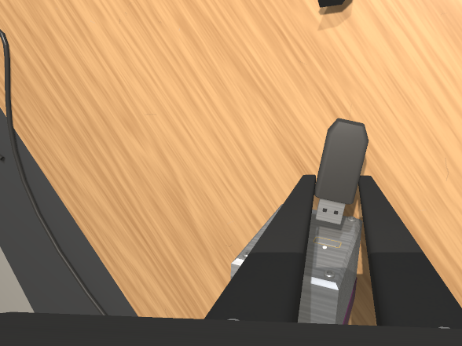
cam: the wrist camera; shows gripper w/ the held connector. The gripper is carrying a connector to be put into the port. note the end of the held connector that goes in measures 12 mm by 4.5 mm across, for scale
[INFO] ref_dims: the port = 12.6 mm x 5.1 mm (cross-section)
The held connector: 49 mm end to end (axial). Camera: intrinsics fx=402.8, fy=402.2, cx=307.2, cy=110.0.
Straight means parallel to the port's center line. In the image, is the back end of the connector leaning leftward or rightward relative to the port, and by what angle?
Rightward, 7°
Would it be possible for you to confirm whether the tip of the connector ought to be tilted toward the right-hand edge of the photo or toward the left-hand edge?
It ought to be tilted toward the right-hand edge.
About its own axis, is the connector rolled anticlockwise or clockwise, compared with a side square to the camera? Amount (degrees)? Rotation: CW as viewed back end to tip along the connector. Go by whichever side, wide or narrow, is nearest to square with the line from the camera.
5 degrees anticlockwise
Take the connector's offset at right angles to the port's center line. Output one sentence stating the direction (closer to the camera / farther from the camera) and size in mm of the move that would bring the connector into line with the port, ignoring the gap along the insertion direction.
Move it 4.9 mm farther from the camera.
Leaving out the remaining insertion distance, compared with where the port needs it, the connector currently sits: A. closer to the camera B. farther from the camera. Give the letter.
A
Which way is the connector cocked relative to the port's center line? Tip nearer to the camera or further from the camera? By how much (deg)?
1 degree further
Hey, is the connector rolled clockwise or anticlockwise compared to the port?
anticlockwise
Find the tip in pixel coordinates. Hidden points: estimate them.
(327,219)
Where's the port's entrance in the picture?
(327,242)
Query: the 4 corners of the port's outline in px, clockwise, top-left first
(316,237), (340,242), (338,247), (313,242)
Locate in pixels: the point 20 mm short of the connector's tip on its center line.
(337,181)
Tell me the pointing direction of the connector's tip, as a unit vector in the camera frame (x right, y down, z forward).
[-0.20, 0.95, 0.24]
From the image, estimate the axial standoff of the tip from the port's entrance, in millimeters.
14.4
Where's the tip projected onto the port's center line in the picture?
(329,215)
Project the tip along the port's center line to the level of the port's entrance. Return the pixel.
(325,247)
